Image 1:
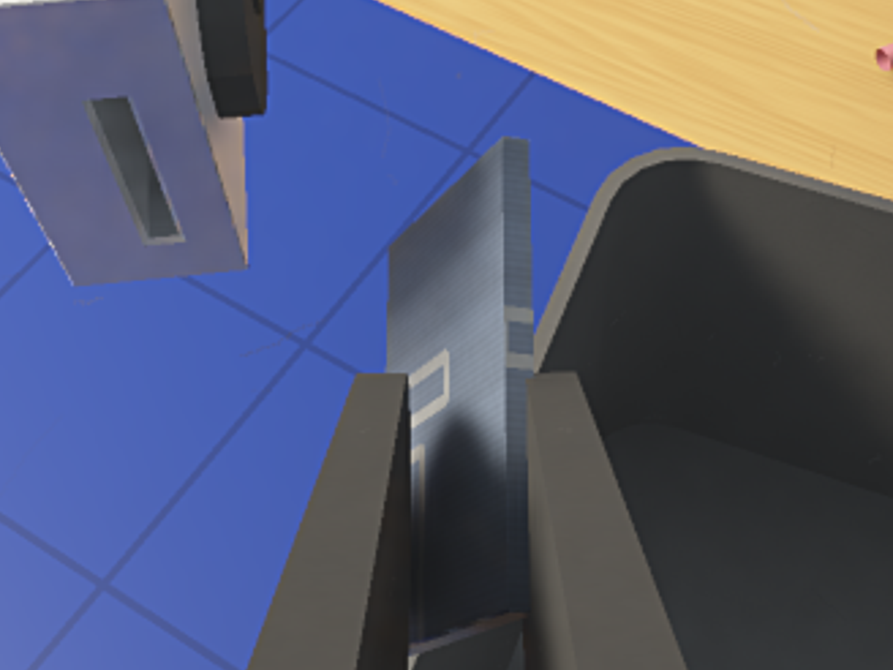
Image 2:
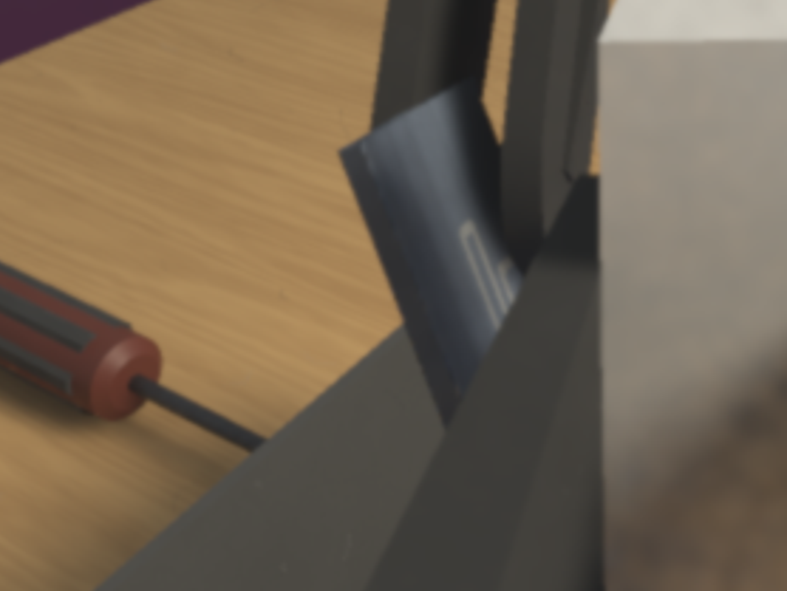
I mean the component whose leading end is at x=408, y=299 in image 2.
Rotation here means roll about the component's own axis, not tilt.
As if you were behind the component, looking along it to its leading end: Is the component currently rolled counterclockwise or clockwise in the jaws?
clockwise
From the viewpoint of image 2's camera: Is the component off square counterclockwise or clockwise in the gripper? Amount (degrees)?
counterclockwise, 22°
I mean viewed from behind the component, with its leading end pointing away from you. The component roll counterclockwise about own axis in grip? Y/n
no
